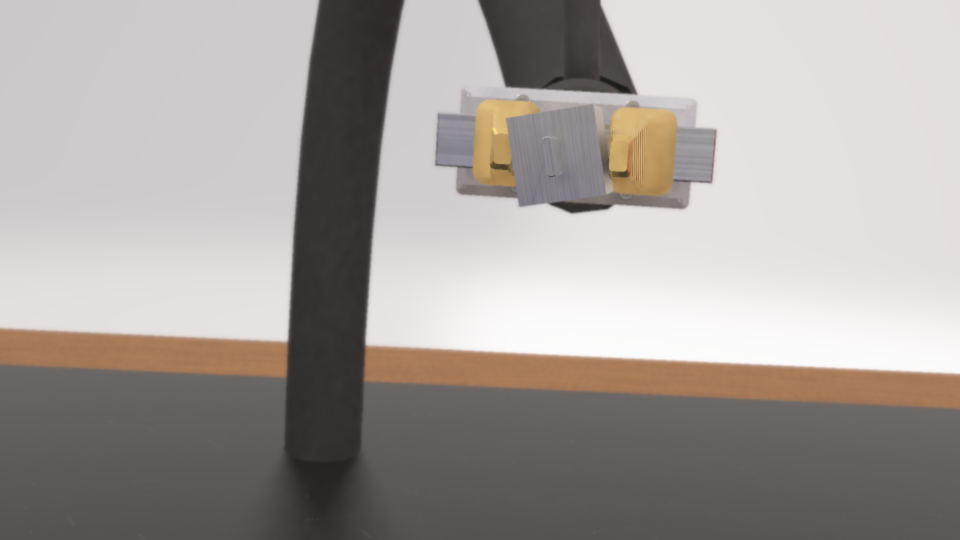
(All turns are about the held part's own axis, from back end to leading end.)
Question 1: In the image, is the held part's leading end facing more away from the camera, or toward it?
toward
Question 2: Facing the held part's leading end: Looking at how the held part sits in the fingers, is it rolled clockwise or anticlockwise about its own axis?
anticlockwise
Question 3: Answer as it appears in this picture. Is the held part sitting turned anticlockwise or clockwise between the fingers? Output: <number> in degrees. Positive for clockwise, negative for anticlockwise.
-12.1
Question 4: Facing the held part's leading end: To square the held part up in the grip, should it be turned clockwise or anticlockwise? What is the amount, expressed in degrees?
12.1° clockwise
